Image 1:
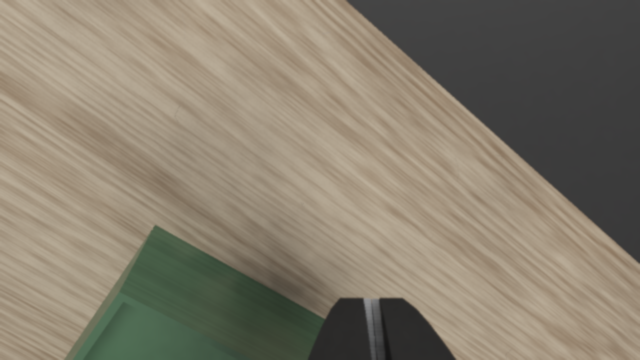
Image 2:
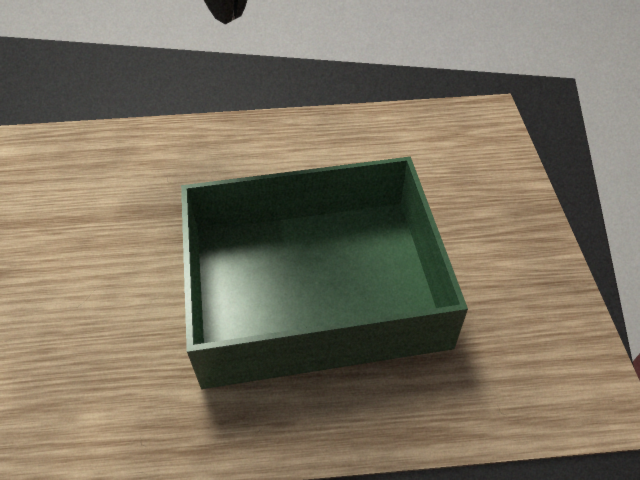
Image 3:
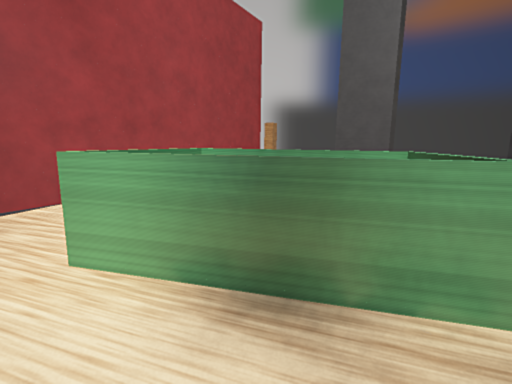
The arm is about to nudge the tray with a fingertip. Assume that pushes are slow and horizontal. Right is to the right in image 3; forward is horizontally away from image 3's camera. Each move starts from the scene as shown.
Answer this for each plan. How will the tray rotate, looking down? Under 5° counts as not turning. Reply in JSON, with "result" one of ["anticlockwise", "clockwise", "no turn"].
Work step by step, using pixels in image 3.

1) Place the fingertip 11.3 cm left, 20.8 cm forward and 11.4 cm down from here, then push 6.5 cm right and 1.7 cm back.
Center of mass: (281, 208)
Path: (112, 208) to (196, 215)
Looking along the push, its line passes 0.2 cm right of the center of mass.
That leaves almost no lever to turn it.
Answer: {"result": "no turn"}

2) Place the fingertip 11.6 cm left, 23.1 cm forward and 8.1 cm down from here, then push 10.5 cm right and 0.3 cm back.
Center of mass: (281, 208)
Path: (120, 161) to (253, 163)
Looking along the push, its line passes 4.8 cm left of the center of mass.
Pushing on the left turns it clockwise.
Answer: {"result": "clockwise"}
